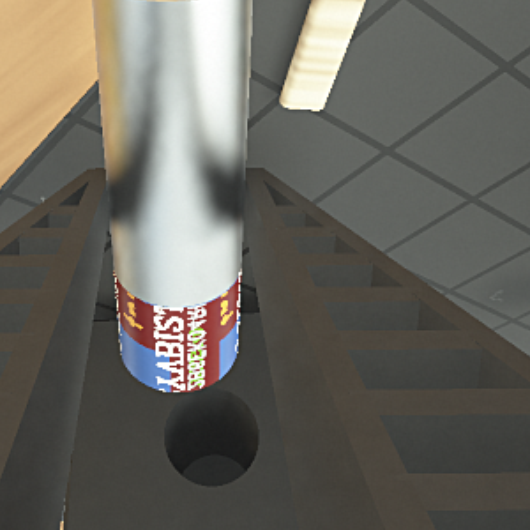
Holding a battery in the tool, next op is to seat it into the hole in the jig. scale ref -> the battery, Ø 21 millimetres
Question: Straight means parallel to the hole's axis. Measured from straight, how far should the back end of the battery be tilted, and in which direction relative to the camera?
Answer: 14°, toward the camera
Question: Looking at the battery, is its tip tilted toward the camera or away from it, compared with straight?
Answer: toward
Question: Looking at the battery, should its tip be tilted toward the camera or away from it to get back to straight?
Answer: away
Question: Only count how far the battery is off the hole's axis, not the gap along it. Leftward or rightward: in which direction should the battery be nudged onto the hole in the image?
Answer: Rightward
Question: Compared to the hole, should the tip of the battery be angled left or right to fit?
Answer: Right.
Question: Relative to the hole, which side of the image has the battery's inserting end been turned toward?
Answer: Left
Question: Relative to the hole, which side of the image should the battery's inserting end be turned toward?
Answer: Right
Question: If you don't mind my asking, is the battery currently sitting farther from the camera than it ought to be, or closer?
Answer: closer
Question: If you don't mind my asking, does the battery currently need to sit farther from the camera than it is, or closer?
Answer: farther
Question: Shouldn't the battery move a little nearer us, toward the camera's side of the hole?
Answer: No
